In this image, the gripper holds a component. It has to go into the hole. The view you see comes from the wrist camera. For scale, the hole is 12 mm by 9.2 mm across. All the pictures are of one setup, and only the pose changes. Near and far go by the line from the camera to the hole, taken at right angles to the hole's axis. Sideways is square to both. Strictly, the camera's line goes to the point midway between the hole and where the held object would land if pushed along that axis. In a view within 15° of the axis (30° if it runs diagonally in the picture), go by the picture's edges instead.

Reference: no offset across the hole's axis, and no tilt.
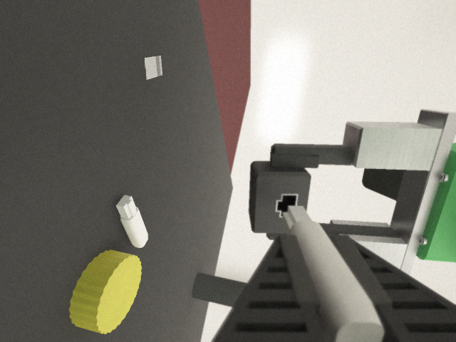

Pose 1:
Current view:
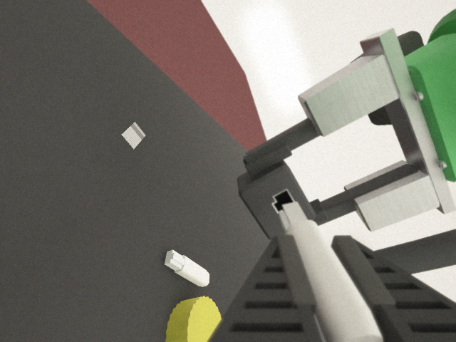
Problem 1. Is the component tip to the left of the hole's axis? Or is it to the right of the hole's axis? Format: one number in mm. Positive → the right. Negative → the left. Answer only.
0
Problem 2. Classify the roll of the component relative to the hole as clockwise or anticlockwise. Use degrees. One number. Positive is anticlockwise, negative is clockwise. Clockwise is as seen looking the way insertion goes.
-18.4
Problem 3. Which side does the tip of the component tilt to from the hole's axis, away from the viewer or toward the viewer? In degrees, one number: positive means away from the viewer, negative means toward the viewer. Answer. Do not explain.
-6.0
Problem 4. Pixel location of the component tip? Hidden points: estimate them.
(291, 213)
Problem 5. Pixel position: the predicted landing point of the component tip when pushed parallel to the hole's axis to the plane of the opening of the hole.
(285, 202)

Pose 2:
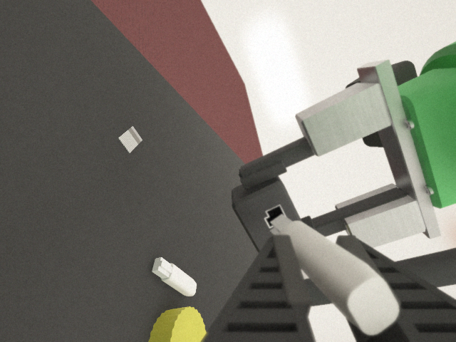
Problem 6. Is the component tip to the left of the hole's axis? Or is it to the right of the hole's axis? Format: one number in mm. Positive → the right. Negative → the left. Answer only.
0
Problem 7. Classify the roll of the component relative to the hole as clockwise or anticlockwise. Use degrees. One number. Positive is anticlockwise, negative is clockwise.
3.7
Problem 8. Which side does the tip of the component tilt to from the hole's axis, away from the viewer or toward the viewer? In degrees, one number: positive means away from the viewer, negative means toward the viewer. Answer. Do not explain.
8.6
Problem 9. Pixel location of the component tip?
(282, 227)
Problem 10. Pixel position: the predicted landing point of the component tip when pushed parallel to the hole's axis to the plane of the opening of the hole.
(278, 218)

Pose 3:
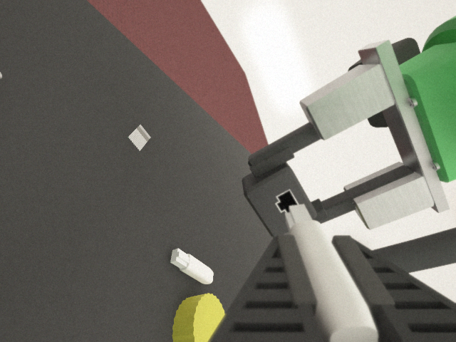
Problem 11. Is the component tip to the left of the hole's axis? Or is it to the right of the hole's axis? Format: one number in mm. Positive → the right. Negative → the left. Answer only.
1
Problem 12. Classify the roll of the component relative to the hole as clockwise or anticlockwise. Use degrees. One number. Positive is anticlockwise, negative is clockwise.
-21.7
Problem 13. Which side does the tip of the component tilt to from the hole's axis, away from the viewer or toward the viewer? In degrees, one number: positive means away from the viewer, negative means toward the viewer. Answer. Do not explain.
-0.4
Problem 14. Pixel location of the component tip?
(297, 215)
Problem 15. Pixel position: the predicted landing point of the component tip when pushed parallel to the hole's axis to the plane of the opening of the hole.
(288, 199)

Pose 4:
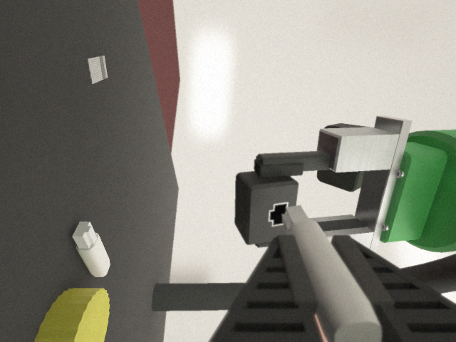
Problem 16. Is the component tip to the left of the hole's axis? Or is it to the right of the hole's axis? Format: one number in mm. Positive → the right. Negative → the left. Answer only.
4
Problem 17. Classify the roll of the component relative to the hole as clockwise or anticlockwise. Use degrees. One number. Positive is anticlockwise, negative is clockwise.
11.0
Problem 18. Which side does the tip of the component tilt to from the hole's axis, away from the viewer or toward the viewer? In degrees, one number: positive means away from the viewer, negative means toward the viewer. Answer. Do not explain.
11.8
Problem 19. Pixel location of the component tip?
(294, 216)
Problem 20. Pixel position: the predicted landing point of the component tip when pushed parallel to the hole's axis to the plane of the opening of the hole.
(281, 204)

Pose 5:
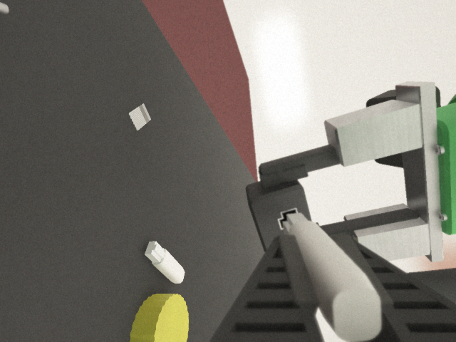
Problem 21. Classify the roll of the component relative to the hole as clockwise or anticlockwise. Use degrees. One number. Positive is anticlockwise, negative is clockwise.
-11.4
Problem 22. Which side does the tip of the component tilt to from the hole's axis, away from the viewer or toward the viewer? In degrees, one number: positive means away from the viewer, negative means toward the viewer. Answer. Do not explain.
11.0
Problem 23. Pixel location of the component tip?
(294, 225)
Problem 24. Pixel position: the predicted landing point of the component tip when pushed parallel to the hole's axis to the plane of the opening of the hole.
(290, 216)

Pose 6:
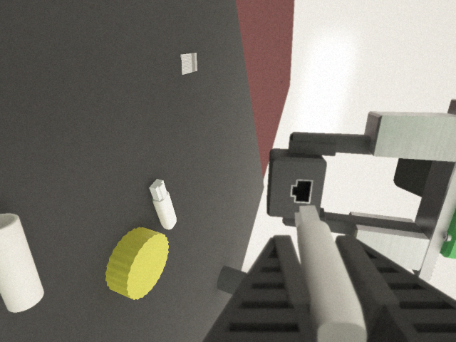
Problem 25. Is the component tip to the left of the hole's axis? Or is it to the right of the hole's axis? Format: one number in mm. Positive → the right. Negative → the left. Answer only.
-2
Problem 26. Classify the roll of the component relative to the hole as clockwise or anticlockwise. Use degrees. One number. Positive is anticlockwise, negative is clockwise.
8.1
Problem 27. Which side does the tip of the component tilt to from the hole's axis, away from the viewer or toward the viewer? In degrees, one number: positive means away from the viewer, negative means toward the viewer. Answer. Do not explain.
-0.6
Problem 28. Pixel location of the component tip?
(307, 216)
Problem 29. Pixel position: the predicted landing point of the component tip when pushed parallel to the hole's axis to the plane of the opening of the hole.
(302, 199)

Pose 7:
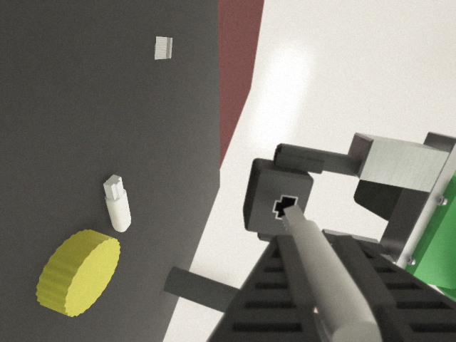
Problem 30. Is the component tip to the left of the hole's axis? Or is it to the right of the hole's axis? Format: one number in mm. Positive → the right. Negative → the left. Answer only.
1
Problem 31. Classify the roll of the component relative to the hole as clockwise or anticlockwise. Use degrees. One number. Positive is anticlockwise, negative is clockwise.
31.6
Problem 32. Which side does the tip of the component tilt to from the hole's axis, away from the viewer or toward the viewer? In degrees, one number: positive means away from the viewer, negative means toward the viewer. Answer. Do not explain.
0.0
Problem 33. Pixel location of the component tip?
(294, 216)
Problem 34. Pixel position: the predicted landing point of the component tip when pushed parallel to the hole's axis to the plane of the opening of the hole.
(289, 208)
